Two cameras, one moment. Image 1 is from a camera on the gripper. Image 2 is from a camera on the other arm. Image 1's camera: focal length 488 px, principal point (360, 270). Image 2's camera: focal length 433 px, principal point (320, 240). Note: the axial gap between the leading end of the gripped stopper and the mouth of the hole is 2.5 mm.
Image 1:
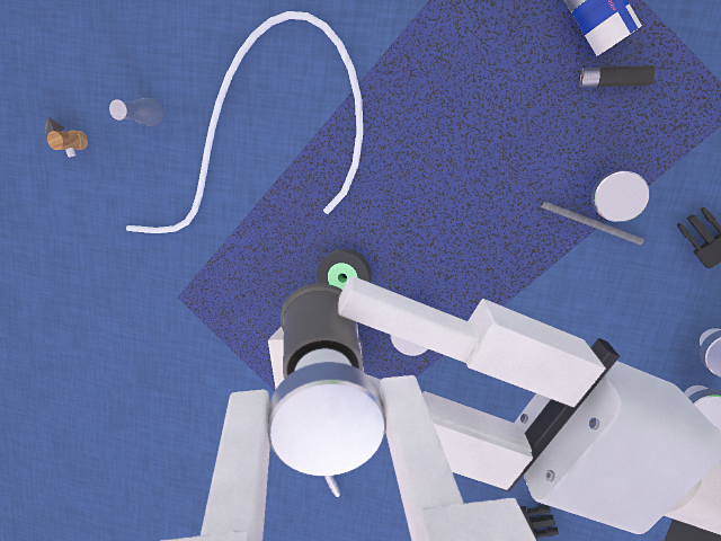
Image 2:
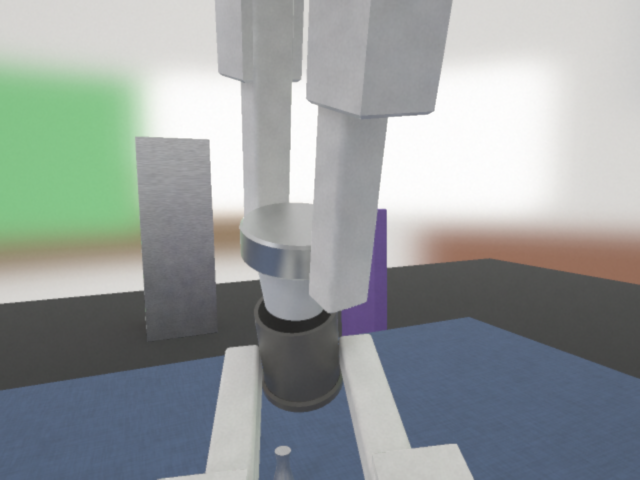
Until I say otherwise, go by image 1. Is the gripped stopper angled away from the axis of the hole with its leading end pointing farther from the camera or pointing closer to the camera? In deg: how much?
farther, 7°
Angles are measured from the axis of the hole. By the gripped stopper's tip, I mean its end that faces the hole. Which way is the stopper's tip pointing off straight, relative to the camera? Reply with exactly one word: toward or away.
away
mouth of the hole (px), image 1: (323, 369)
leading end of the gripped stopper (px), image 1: (323, 373)
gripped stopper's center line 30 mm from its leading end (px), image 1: (327, 425)
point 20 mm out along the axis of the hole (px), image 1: (326, 406)
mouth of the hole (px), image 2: (295, 307)
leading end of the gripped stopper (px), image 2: (295, 302)
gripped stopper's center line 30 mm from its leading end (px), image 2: (297, 229)
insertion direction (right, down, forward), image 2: [0.05, 0.87, 0.49]
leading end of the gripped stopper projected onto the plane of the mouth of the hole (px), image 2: (295, 307)
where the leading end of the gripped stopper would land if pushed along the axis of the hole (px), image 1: (323, 369)
